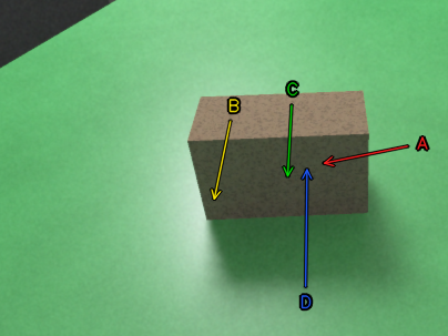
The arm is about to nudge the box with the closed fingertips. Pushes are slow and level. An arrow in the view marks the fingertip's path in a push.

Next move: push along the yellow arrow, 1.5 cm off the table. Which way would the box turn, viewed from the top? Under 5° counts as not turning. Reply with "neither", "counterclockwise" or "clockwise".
counterclockwise
